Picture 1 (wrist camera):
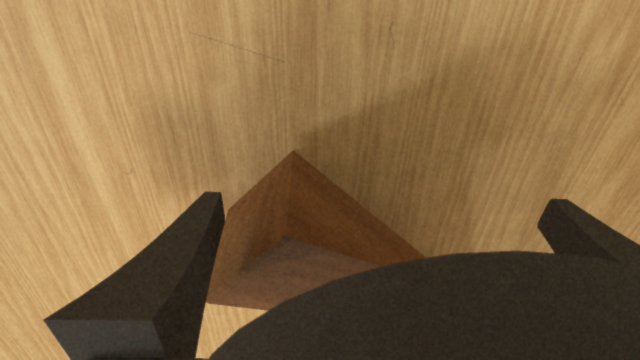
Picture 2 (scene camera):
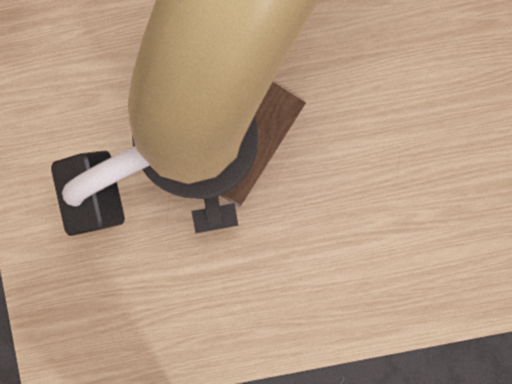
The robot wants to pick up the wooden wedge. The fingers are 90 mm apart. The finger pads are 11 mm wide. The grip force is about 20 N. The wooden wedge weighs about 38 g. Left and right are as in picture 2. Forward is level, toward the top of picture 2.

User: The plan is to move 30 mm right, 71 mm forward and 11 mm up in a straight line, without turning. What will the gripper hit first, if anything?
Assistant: The wooden wedge
